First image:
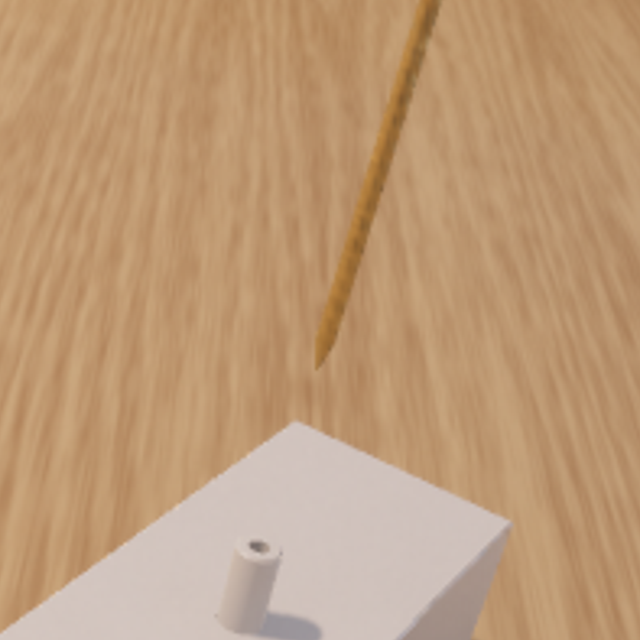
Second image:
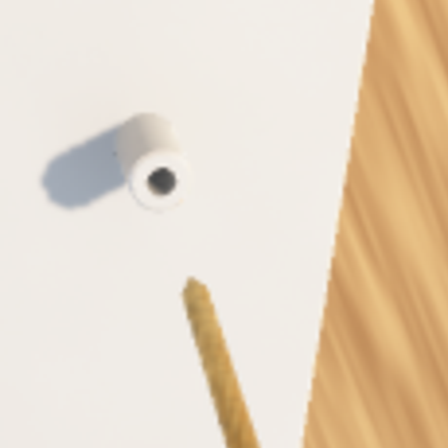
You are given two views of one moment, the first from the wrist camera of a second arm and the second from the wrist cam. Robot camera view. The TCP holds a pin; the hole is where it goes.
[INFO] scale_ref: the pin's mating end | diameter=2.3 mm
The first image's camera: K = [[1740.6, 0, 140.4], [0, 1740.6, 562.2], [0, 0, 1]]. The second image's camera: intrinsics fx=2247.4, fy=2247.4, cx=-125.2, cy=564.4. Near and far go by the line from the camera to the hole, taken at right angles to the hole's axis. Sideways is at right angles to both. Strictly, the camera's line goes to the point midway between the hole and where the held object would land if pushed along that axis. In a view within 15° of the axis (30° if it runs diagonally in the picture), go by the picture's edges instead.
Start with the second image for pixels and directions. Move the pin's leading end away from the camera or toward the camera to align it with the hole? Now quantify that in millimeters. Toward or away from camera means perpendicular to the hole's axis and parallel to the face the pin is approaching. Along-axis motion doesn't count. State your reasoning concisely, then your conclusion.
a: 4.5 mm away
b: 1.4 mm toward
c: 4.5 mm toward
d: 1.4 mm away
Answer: The second image: tip at (190, 278), hole at (161, 182)
The first image: tip at (316, 369), hole at (259, 546)
Let g be the gap along the axis, d the offset away from the second image's camera, and s the offset to the right in the second image
s ≈ -0.8 mm
In the second image it looks 8.4 mm out along the axis: 0.36 g + 0.93 d = 8.4
In the first image it looks 22.0 mm out along the axis: 0.84 g + 0.53 d - 0.06 s = 22.0
Solving: g = 27.0 mm, d = -1.4 mm
So: d
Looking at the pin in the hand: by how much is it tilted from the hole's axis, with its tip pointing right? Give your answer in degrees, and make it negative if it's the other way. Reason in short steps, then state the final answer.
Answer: Tip at (190, 278)
20 mm back along its center line: (221, 379)
If it were straight, that would be at (228, 374)
The difference has a component of 8.2 px left
At about 13.17 px/mm, that's 8.2 / 13.17 = 0.6 mm
Its tail end leans asin(0.6 / 20) = 2° that way, so its tip points right
So: 2
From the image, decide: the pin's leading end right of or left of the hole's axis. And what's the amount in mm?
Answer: left, 0.8 mm
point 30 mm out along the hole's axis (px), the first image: (316, 338)
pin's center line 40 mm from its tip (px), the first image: (418, 39)
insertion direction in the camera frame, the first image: [-0.18, 0.81, 0.56]
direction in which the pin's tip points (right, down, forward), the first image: [-0.21, 0.81, 0.55]
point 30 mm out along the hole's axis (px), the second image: (210, 301)
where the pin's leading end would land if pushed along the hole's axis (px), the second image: (148, 175)
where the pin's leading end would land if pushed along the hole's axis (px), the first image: (265, 553)
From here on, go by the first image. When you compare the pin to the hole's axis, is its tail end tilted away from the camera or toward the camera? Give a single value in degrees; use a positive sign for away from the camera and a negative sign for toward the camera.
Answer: 1
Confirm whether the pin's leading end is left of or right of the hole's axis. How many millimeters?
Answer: right, 1.0 mm
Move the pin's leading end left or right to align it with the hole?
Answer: left
